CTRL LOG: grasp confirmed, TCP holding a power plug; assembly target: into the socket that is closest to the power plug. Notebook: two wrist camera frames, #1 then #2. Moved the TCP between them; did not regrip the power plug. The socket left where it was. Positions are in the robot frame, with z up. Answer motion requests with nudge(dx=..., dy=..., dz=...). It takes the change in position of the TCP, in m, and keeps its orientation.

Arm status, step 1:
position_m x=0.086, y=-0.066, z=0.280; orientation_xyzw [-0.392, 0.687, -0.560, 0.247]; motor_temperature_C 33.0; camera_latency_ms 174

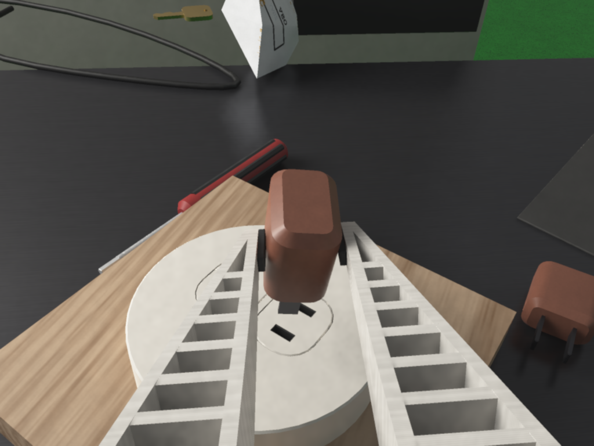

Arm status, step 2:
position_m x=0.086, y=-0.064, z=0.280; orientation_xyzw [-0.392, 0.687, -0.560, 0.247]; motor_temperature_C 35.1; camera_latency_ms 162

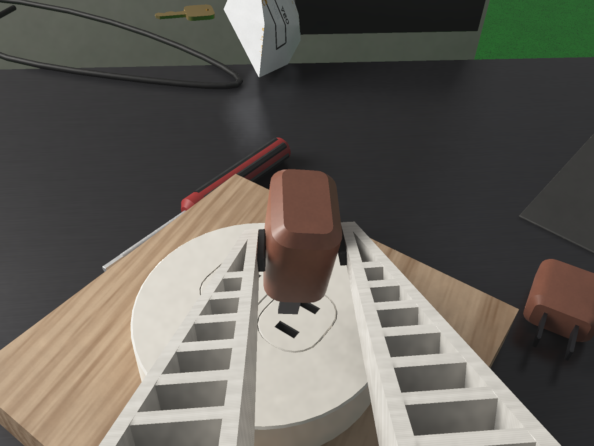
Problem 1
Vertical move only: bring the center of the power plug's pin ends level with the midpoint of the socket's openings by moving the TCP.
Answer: nudge(dx=0.000, dy=0.000, dz=-0.014)
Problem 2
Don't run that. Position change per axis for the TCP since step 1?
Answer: x=0.000, y=0.002, z=0.000
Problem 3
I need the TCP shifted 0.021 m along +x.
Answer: nudge(dx=0.021, dy=0.000, dz=0.000)
